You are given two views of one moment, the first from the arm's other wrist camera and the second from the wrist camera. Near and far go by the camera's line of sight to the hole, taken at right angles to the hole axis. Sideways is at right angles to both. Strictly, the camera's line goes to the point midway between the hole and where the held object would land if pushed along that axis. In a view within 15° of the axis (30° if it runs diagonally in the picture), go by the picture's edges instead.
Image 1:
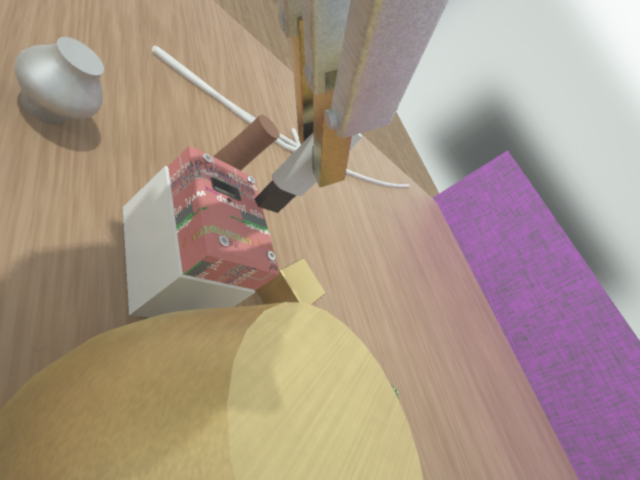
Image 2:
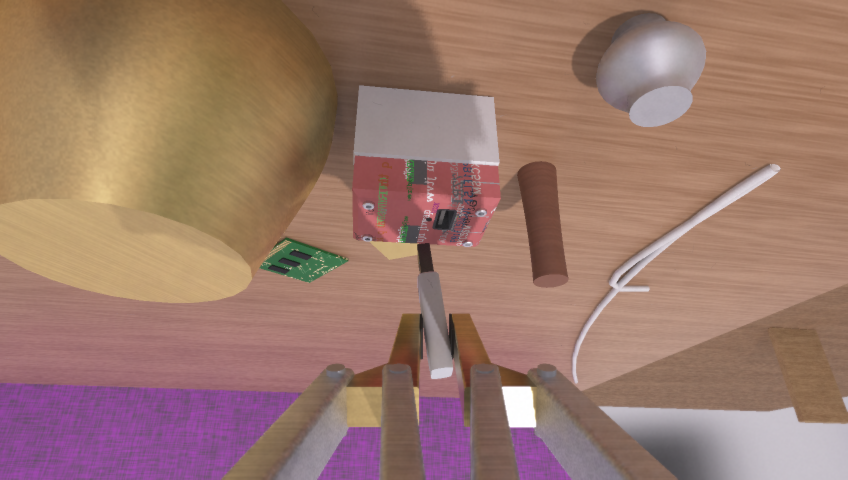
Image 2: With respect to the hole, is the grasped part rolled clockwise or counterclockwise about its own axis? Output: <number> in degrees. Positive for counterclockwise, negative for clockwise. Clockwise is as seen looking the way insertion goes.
+7
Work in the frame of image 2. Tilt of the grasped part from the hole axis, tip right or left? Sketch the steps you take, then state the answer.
Tip at (423, 250)
30 mm back along its center line: (435, 329)
If it were straight, that would be at (423, 329)
The difference has a component of 11.9 px right
At about 2.94 px/mm, that's 11.9 / 2.94 = 4.0 mm
Its back end leans asin(4.0 / 30) = 8° that way, so its tip points left
So: left
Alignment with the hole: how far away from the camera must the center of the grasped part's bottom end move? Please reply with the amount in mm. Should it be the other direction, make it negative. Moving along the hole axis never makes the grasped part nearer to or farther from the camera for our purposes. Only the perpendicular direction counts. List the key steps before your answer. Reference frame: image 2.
Image 2: tip at (423, 250), hole at (444, 219)
Image 1: tip at (265, 206), hole at (226, 189)
Let g be the gap along the axis, d the offset away from image 2's camera, and s the offset to the right in image 2
s ≈ -7.6 mm
In image 2 it looks 11.1 mm out along the axis: 0.87 g + 0.5 d + 0.01 s = 11.1
In image 1 it looks 14.8 mm across the axis (down is positive): 0.63 d - 0.77 s = 14.8
Solving: g = 4.7 mm, d = 14.2 mm
So: -14.2
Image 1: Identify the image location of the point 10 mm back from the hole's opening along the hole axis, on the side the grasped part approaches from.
(244, 174)
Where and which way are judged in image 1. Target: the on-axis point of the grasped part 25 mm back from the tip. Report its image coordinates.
(310, 163)
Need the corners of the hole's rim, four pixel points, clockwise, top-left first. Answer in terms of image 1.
(212, 178), (237, 189), (239, 199), (214, 188)
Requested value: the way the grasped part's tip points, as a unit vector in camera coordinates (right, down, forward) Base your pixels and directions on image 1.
[-0.70, 0.61, 0.36]
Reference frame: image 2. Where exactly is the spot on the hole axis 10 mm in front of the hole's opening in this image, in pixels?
(444, 245)
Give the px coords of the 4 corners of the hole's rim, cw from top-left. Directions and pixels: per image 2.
(439, 210), (454, 211), (448, 229), (434, 228)
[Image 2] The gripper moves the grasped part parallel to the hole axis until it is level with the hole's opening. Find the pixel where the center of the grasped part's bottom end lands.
(423, 239)
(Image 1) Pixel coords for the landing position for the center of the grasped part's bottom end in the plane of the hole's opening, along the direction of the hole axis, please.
(257, 212)
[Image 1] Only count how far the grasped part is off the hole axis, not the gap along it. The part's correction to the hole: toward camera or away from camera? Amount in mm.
Toward camera, 6.9 mm.
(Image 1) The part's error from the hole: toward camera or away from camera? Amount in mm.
Away from camera, 6.9 mm.
